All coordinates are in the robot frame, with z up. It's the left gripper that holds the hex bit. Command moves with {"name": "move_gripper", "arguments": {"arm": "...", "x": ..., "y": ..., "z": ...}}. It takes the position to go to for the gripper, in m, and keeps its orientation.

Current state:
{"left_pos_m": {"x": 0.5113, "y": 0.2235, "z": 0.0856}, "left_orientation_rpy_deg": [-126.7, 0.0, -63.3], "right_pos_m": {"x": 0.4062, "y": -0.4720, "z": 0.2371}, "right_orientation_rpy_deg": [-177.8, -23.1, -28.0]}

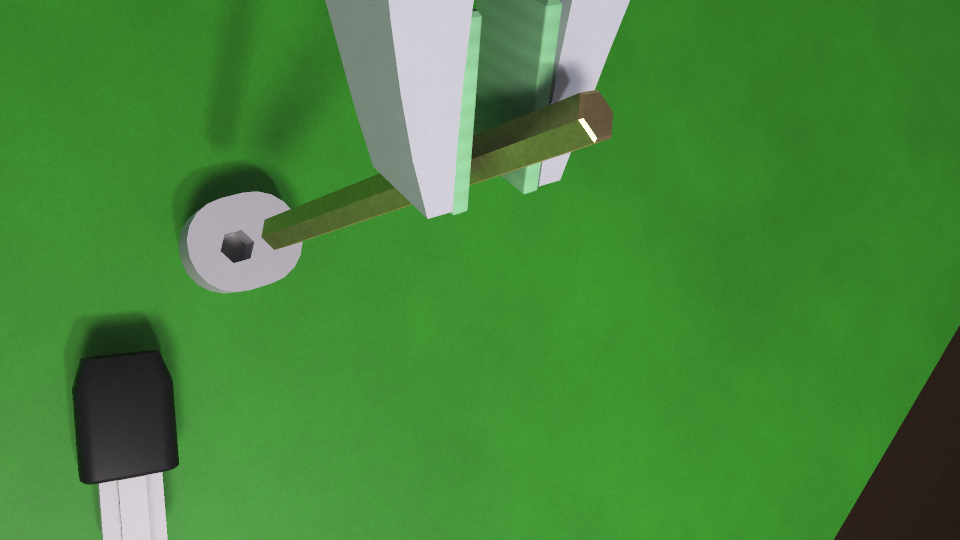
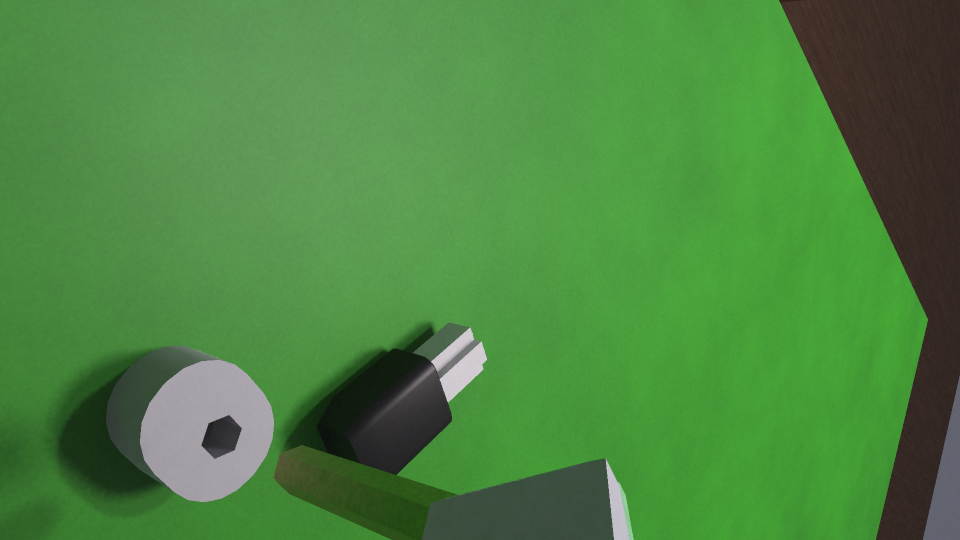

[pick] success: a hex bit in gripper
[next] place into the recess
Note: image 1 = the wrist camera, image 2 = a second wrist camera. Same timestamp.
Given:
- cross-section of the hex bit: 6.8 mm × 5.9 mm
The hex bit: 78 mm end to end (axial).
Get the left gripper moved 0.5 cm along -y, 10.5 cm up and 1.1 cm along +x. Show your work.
Now at {"x": 0.5113, "y": 0.2235, "z": 0.0856}
Move by {"x": 0.0110, "y": -0.0050, "z": 0.1050}
x: 0.5113 + 0.0110 = 0.5223
y: 0.2235 - 0.0050 = 0.2185
z: 0.0856 + 0.1050 = 0.1906
Final answer: {"name": "move_gripper", "arguments": {"arm": "left", "x": 0.5223, "y": 0.2185, "z": 0.1906}}
